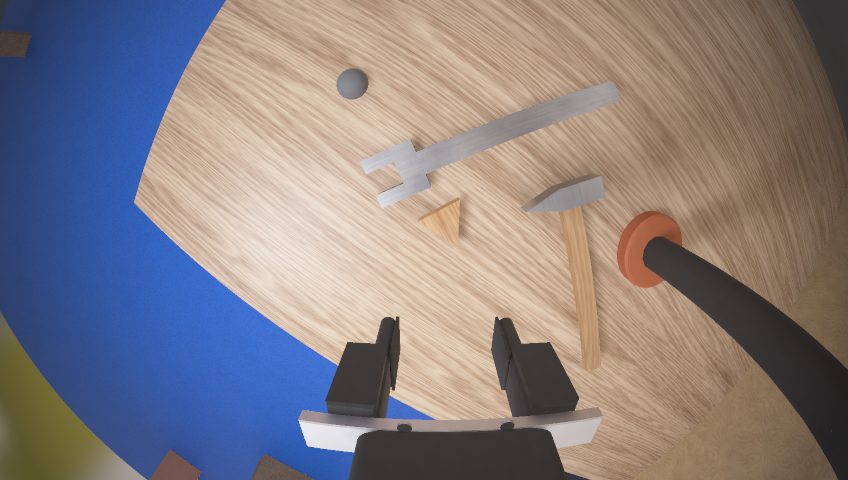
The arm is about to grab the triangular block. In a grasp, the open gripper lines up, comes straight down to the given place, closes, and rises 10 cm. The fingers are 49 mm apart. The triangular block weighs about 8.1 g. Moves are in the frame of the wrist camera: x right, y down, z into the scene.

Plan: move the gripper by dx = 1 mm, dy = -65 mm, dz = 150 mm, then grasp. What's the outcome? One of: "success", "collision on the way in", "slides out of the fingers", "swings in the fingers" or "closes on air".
success

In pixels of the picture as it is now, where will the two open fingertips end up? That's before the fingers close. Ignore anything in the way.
(412, 223) and (463, 224)

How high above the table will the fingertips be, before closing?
10 mm

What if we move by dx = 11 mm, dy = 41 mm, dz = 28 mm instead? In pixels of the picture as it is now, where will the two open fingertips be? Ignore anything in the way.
(421, 381) and (497, 380)

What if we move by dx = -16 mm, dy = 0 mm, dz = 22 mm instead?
(375, 322) and (458, 324)
